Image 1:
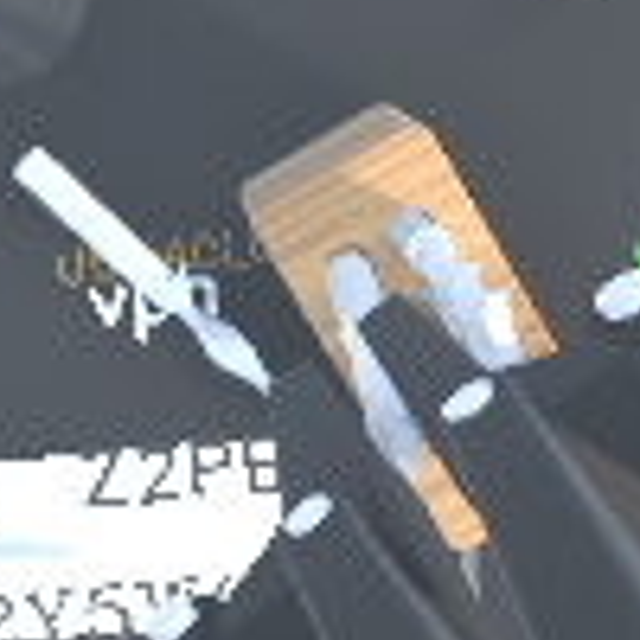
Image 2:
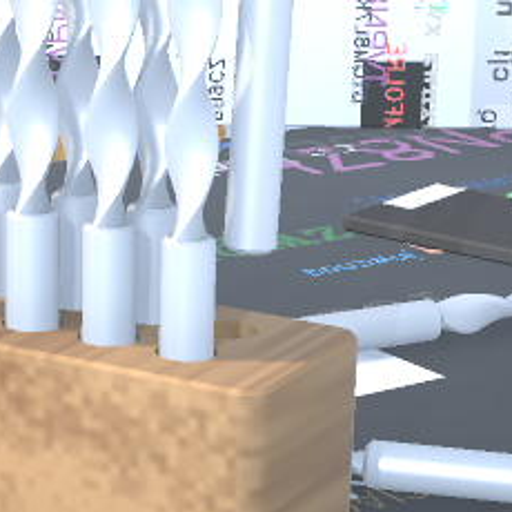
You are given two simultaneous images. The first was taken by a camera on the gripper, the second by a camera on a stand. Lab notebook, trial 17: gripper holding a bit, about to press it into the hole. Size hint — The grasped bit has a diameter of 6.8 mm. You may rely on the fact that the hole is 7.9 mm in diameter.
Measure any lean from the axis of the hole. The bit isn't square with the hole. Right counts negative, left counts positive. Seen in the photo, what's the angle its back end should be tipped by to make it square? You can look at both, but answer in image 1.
-4°
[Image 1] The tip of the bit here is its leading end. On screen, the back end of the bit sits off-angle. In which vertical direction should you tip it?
Up
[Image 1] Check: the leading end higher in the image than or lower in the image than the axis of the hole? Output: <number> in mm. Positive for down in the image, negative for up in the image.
-1.6
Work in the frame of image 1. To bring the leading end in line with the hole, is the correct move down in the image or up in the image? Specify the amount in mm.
Down, 1.6 mm
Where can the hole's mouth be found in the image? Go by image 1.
(350, 268)
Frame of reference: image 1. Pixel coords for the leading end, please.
(348, 273)
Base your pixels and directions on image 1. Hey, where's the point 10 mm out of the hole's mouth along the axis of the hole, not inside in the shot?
(359, 282)
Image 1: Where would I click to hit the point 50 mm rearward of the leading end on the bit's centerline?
(382, 378)
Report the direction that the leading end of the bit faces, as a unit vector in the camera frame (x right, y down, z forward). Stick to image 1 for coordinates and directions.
[0.13, -0.25, 0.96]
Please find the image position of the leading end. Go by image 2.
(249, 250)
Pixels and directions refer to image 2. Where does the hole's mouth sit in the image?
(227, 329)
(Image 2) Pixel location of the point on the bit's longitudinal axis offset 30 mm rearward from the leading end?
(265, 11)
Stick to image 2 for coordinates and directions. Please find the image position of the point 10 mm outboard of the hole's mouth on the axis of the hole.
(229, 254)
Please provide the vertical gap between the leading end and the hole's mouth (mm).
10.8 mm
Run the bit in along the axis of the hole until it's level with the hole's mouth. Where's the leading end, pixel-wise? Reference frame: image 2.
(246, 331)
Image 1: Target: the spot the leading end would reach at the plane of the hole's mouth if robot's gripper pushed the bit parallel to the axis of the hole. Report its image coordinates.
(338, 258)
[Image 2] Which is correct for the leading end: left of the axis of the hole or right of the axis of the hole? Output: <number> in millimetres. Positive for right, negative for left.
2.5
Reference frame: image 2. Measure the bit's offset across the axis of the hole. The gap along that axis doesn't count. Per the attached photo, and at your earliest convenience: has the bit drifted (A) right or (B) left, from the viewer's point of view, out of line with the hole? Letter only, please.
A
